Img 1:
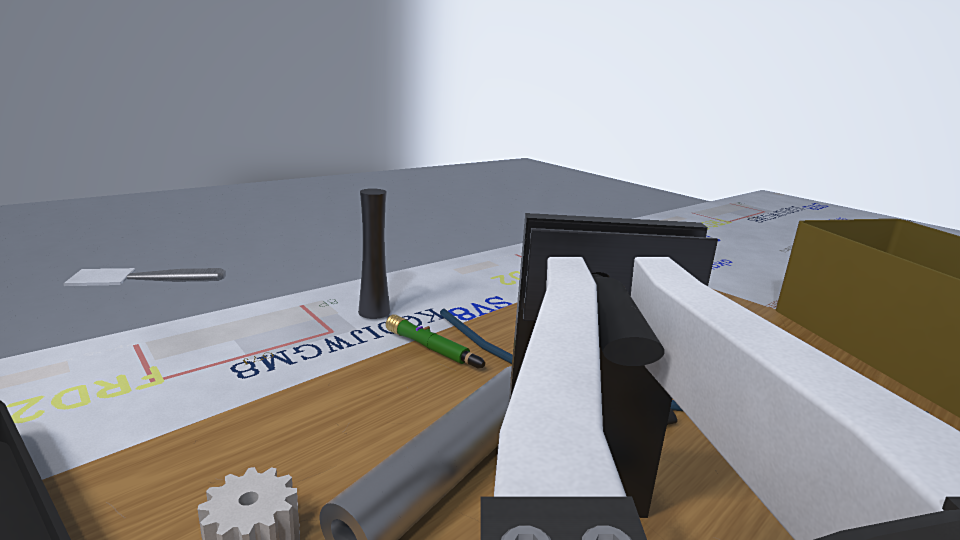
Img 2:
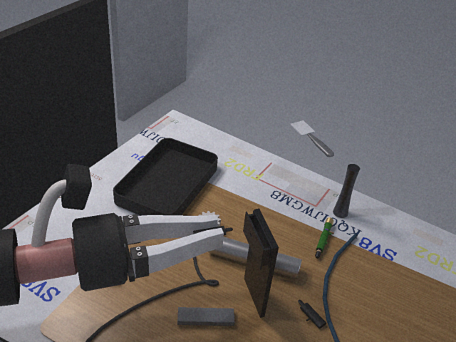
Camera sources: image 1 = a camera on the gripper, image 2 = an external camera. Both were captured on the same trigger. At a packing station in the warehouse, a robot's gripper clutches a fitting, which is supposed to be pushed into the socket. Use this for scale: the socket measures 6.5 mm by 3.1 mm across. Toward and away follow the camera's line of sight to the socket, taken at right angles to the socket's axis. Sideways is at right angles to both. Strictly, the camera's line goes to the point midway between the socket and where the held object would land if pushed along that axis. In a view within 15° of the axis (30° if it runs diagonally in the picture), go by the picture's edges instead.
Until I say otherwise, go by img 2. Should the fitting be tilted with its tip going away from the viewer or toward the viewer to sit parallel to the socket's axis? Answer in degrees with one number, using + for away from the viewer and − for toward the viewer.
0.0
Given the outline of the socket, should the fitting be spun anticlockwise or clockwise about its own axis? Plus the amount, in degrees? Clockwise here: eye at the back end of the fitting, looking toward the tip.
clockwise, 1.5°
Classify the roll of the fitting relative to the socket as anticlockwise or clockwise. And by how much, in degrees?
anticlockwise, 1.5°
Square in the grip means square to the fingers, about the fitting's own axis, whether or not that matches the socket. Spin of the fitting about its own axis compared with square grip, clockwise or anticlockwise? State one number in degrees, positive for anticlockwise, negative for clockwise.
-1.7
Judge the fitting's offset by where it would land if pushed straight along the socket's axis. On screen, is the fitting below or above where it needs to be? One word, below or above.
above
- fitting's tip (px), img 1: (593, 276)
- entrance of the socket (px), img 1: (599, 277)
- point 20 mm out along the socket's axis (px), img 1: (612, 301)
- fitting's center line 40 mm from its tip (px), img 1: (627, 339)
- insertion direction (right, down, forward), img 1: [0.00, -0.34, 0.94]
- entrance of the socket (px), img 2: (250, 235)
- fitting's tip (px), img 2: (232, 228)
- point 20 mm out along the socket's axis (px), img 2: (234, 238)
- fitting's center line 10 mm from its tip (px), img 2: (224, 230)
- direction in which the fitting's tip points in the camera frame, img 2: [0.96, -0.13, 0.26]
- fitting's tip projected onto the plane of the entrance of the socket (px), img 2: (249, 226)
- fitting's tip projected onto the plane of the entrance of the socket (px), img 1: (581, 252)
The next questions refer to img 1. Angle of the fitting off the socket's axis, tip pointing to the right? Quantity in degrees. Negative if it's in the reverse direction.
0.0
